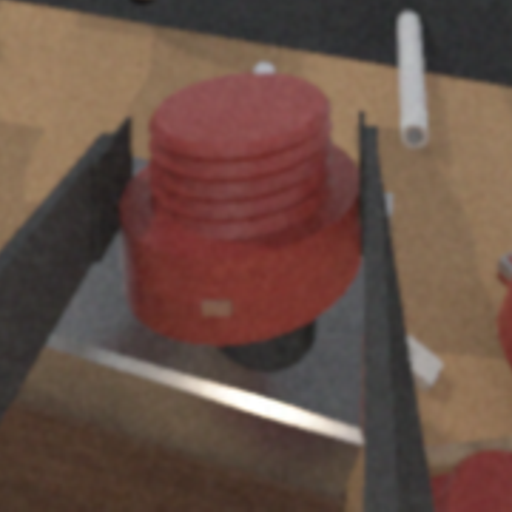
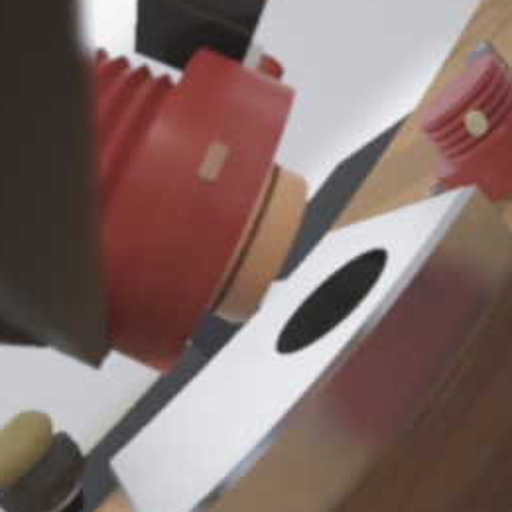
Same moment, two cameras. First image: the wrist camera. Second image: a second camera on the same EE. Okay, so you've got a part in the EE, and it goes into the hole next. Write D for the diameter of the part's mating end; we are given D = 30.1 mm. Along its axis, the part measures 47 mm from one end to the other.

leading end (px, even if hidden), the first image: (246, 291)
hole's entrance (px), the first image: (261, 313)
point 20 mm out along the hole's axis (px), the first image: (282, 253)
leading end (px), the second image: (275, 252)
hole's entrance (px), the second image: (330, 300)
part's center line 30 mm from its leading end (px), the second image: (130, 186)
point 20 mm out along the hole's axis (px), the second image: (269, 233)
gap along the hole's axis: 19 mm
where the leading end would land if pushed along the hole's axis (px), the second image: (340, 322)
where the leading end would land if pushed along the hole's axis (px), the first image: (225, 352)
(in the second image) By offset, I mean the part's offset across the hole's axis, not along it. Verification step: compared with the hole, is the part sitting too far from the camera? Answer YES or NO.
NO
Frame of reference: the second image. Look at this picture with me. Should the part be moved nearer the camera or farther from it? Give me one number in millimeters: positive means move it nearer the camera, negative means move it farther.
-15 mm
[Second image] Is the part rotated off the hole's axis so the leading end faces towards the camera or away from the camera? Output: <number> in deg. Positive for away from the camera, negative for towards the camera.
-2.3
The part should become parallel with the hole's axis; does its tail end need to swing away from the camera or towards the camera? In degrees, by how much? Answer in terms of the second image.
towards, 2.3°
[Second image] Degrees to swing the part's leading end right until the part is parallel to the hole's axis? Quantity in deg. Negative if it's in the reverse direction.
-22.1
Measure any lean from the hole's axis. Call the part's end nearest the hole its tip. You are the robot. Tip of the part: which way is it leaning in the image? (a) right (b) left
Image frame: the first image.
a
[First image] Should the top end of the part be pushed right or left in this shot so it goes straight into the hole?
Right.
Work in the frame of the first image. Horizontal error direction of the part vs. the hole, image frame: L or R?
L
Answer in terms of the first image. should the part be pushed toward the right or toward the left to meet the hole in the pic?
toward the right
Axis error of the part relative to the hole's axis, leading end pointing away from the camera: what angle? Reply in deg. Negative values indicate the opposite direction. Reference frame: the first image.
-8.0
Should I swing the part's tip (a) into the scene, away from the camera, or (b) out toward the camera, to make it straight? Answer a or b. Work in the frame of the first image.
a
